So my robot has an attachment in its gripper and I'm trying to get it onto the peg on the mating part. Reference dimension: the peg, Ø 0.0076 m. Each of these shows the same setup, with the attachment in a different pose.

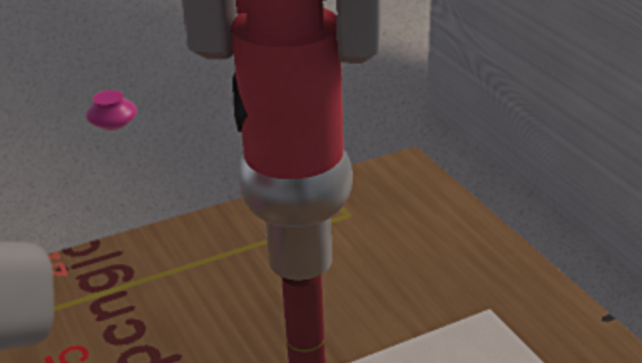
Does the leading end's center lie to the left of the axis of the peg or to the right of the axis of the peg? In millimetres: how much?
0.0 mm

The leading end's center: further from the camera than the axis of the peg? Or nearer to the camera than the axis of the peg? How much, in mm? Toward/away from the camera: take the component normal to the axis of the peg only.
0.0 mm

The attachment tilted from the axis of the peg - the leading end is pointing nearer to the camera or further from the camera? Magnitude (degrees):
0°
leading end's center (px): (300, 261)

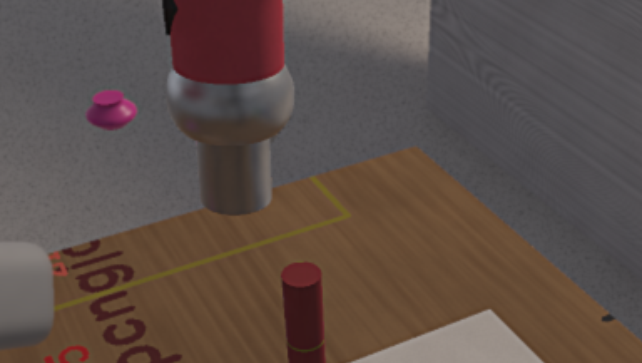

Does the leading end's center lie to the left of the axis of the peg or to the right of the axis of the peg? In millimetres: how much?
left, 10.2 mm

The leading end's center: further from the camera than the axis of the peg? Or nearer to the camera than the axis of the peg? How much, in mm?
nearer, 5.9 mm

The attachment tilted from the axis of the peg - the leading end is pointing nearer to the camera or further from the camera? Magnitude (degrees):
nearer, 5°
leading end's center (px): (236, 199)

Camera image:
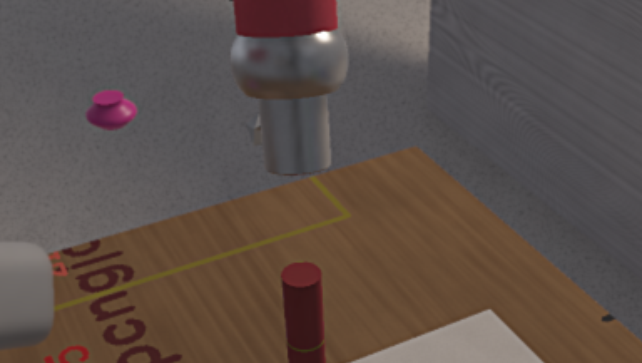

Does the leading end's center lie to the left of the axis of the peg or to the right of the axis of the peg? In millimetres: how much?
right, 0.6 mm

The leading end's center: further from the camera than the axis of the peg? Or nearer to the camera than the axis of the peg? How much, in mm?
further, 3.2 mm

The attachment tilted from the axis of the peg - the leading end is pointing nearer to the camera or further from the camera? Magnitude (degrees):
nearer, 17°
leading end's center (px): (298, 166)

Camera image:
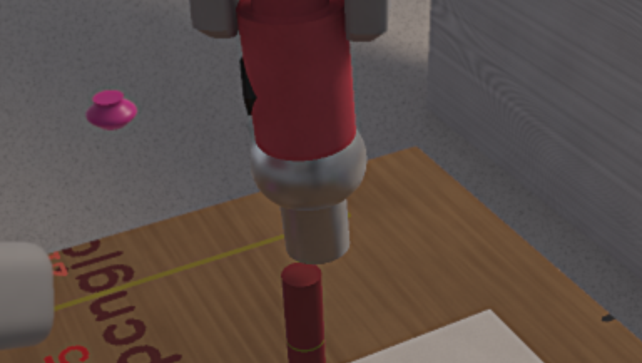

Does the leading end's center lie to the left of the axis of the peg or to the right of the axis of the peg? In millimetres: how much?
right, 3.4 mm

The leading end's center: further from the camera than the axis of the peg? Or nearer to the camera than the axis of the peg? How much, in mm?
nearer, 0.5 mm

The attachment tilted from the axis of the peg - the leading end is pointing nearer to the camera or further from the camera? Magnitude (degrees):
0°
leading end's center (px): (317, 245)

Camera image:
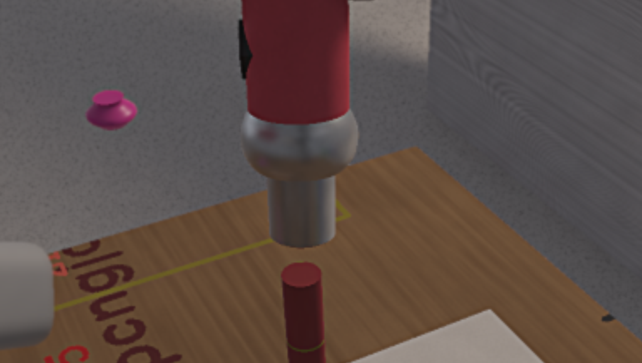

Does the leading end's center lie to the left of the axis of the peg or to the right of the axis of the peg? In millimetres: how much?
right, 0.7 mm

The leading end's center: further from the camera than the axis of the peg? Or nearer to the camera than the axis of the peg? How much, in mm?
nearer, 2.1 mm

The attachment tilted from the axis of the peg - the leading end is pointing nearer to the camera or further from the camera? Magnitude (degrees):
nearer, 10°
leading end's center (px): (302, 233)

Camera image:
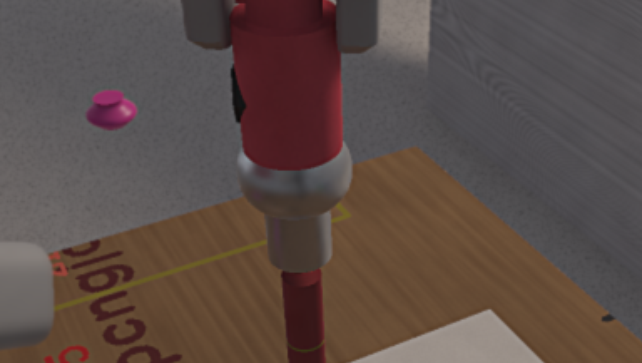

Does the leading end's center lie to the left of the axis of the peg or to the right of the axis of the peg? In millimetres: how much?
0.0 mm

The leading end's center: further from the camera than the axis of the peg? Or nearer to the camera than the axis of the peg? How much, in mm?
0.0 mm

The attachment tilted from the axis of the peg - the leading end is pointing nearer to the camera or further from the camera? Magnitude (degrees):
0°
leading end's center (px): (300, 254)

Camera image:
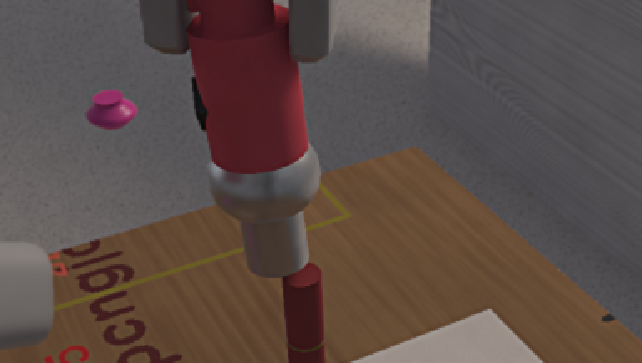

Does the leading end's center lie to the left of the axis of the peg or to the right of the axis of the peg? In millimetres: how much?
left, 4.1 mm

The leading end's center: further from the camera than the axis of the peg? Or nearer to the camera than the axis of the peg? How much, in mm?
further, 2.0 mm

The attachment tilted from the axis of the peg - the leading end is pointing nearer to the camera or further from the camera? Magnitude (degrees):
nearer, 3°
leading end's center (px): (278, 260)

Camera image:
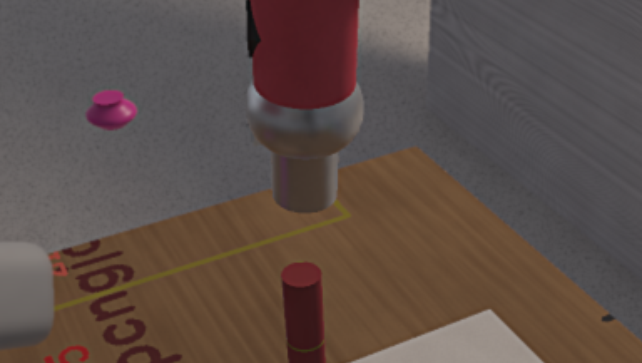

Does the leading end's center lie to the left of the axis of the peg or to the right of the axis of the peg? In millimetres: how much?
right, 1.5 mm

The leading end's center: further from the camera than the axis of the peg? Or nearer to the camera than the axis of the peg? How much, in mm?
further, 4.9 mm

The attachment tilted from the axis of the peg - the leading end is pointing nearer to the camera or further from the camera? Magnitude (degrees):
further, 4°
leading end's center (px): (304, 194)
